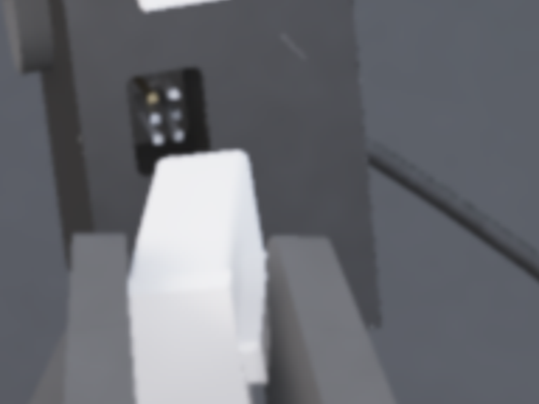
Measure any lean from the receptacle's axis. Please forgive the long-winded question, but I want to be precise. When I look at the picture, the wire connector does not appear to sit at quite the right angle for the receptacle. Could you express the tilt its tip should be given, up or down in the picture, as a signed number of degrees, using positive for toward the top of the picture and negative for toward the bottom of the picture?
-4°

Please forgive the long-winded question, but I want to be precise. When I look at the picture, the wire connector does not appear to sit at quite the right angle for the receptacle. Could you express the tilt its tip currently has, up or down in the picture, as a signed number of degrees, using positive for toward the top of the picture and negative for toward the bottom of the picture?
+4°

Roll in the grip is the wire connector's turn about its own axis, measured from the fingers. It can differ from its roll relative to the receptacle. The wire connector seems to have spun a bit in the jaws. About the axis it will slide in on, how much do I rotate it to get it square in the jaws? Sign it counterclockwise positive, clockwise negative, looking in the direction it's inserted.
-11°

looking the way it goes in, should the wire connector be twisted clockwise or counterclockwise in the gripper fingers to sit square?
clockwise

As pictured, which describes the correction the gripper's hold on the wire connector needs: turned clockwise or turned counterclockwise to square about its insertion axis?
It needs to be turned clockwise.

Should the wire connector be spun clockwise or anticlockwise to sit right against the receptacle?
clockwise

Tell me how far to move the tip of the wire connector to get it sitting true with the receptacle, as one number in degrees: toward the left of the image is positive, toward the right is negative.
18°

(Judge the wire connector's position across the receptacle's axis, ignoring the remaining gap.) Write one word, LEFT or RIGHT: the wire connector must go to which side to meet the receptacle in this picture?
RIGHT

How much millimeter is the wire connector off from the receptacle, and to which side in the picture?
2.7 mm to the left

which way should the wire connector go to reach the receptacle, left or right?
right

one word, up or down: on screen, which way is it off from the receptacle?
up

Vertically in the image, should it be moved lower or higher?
Lower

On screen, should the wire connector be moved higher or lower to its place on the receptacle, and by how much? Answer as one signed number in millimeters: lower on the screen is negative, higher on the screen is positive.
-1.0 mm
